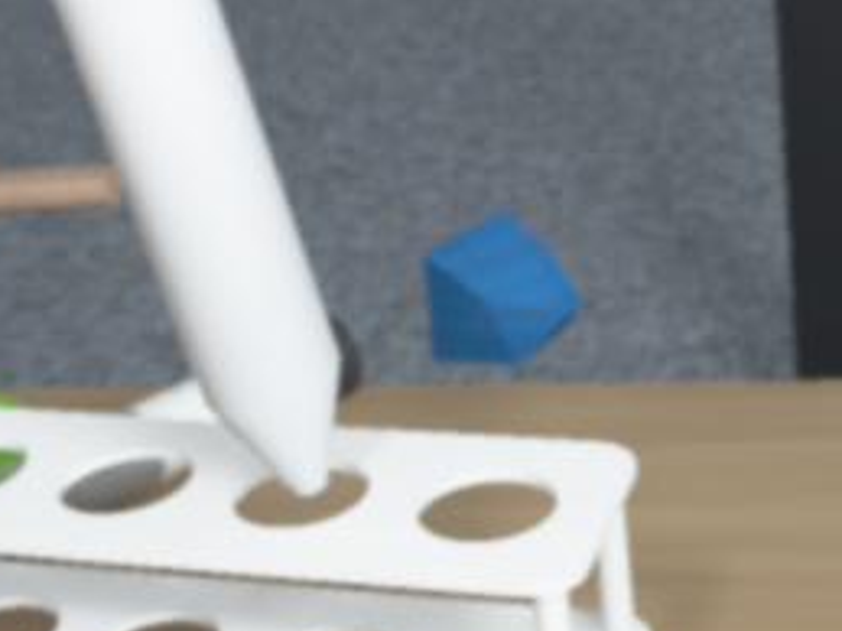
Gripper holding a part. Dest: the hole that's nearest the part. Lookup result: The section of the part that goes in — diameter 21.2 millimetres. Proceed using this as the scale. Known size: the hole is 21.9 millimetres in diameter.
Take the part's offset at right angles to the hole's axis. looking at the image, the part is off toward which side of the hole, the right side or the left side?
the right side

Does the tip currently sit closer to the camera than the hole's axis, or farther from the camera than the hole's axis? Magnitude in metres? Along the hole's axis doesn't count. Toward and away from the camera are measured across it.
closer, 0.004 m

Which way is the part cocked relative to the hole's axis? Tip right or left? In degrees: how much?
right, 10°

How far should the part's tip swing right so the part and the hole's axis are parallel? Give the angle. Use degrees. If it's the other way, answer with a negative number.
-10

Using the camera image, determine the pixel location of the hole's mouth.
[300, 492]

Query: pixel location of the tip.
[310, 485]

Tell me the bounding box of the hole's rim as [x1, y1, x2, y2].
[230, 458, 370, 529]

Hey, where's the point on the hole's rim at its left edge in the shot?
[230, 504]

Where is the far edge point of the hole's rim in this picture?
[296, 460]

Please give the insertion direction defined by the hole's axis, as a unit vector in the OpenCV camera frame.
[0.09, 0.95, 0.30]

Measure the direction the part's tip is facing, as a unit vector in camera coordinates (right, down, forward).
[0.27, 0.91, 0.31]

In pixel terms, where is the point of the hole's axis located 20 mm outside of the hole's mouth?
[283, 376]

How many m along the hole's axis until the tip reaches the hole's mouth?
0.003 m

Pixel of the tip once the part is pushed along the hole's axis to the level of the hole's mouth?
[312, 502]

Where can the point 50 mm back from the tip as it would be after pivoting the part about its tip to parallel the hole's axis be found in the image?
[266, 180]

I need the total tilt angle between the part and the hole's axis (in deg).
10°
